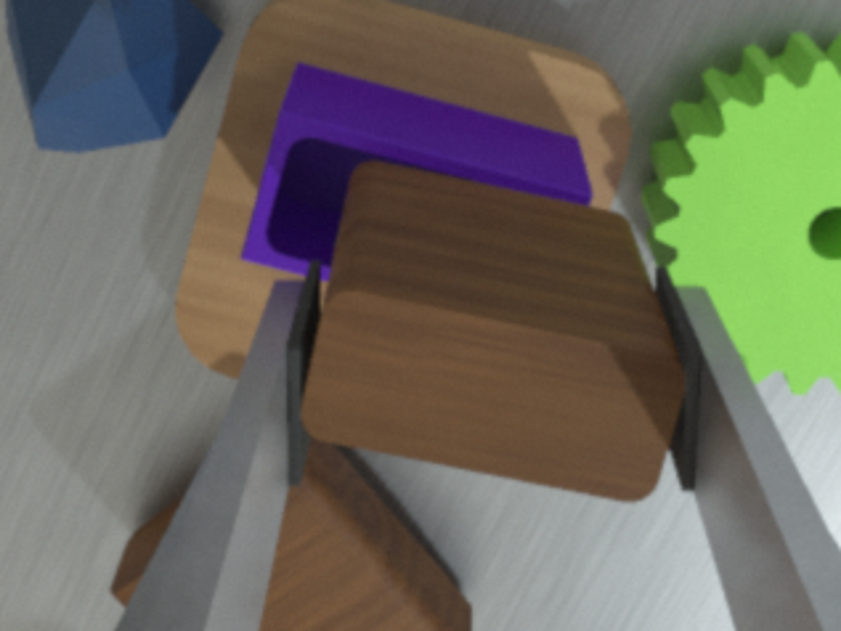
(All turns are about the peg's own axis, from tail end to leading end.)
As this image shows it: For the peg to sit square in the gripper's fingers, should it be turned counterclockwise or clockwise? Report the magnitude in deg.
Counterclockwise, 12°

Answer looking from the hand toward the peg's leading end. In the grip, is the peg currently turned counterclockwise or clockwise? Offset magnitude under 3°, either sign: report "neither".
Clockwise
